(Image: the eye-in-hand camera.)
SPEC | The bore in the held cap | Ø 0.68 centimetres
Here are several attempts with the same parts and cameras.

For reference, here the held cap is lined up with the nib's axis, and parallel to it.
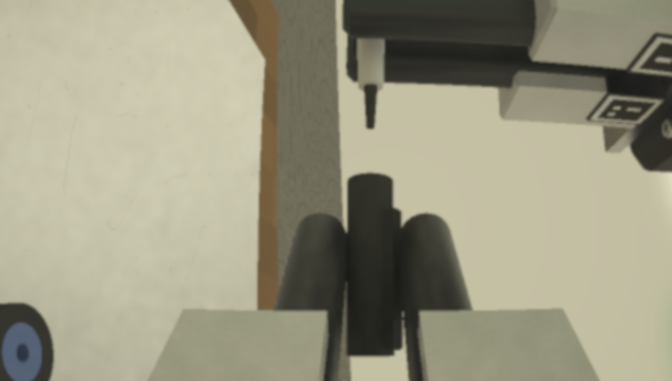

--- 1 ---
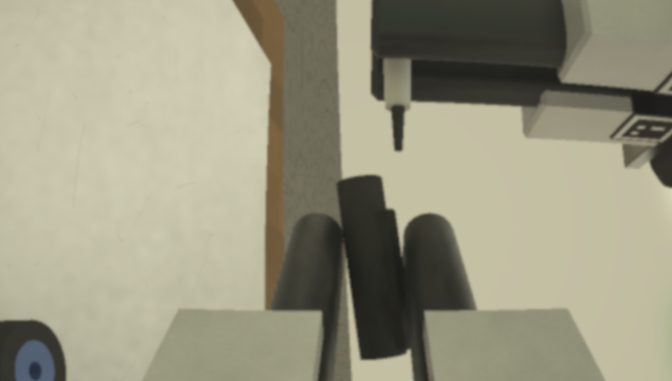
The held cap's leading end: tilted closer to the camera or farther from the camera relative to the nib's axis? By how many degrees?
Closer, 7.1 degrees

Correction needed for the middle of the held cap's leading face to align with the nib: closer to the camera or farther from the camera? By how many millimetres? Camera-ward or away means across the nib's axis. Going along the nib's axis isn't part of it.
Farther, 1.0 mm

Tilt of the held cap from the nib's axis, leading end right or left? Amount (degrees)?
Left, 7.8 degrees

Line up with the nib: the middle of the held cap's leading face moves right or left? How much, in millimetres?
Right, 8.2 mm

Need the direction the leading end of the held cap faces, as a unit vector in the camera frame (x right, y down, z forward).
[-0.14, -0.98, 0.11]

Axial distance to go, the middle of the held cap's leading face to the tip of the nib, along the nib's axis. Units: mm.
6.9 mm

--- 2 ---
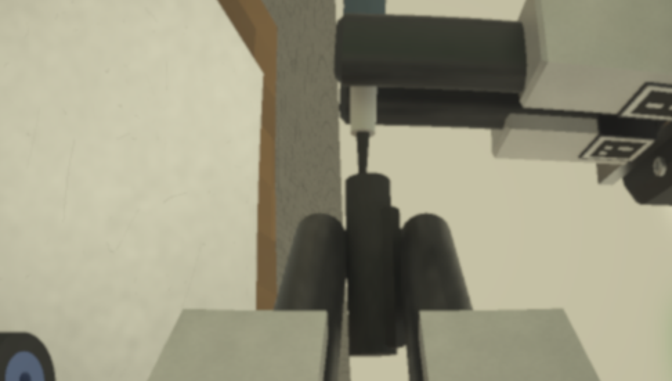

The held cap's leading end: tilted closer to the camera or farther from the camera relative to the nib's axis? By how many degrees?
Farther, 2.4 degrees

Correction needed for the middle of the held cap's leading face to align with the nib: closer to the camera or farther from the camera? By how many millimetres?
Farther, 4.4 mm

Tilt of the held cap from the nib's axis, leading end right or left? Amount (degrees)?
Left, 1.8 degrees

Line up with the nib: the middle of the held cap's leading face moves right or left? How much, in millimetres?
Left, 1.0 mm

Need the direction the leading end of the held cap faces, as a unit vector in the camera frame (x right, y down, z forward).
[-0.04, -0.96, 0.28]

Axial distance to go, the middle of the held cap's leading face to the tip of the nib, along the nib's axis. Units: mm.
2.5 mm
